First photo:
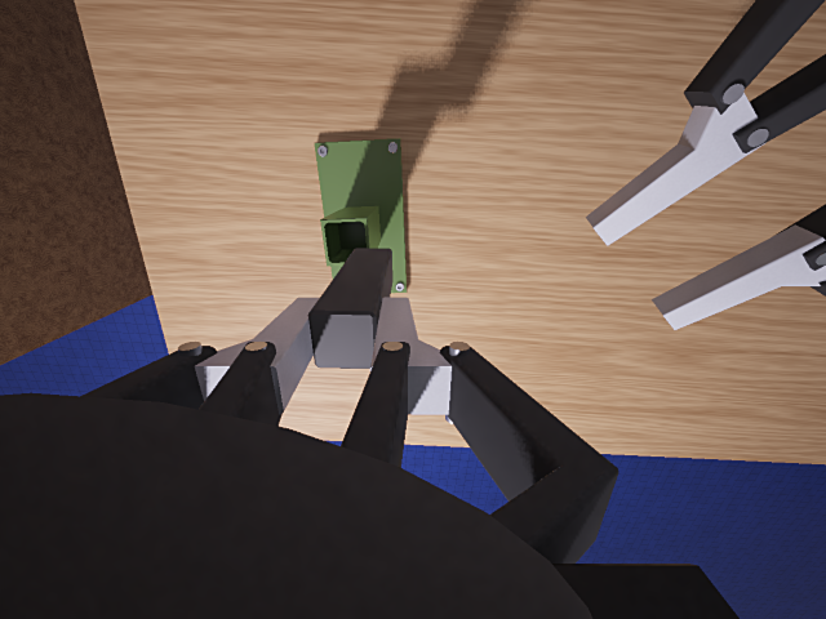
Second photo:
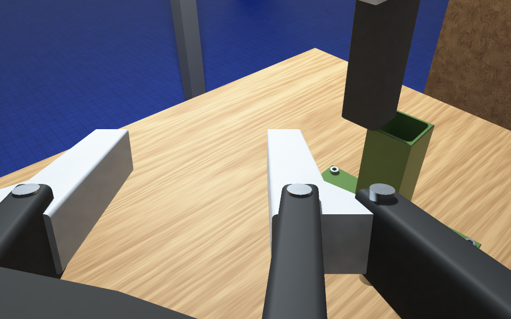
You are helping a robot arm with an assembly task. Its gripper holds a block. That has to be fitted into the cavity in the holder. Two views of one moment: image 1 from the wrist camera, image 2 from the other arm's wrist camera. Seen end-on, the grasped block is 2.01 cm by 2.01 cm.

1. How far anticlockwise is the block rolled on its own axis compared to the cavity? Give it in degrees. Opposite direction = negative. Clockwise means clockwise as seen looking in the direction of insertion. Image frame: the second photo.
-2.5

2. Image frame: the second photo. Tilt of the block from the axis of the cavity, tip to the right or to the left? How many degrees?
right, 0.9°

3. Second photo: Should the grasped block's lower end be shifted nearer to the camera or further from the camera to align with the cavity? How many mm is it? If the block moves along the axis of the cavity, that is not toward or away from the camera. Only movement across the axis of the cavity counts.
further, 8.3 mm

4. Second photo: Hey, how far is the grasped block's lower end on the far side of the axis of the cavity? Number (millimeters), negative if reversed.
-8.3

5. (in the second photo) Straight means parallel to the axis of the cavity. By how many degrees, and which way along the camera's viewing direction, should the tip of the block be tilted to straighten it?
1.8° away from the camera

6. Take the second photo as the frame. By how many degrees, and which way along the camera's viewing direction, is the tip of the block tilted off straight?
1.8° toward the camera
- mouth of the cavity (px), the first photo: [346, 242]
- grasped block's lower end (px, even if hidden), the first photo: [373, 266]
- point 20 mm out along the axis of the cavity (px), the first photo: [339, 250]
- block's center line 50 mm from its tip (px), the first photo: [359, 302]
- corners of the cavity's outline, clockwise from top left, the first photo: [323, 222], [364, 221], [367, 261], [329, 263]
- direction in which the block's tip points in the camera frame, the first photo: [0.03, -0.43, 0.90]
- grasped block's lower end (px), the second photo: [368, 117]
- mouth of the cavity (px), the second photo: [401, 125]
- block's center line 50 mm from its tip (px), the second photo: [384, 18]
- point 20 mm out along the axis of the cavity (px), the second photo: [409, 91]
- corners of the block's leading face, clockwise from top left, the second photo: [342, 117], [363, 104], [393, 117], [373, 131]
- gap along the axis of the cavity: 6.4 mm
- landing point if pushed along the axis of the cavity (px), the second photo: [366, 128]
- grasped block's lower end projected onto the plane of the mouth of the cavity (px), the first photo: [374, 263]
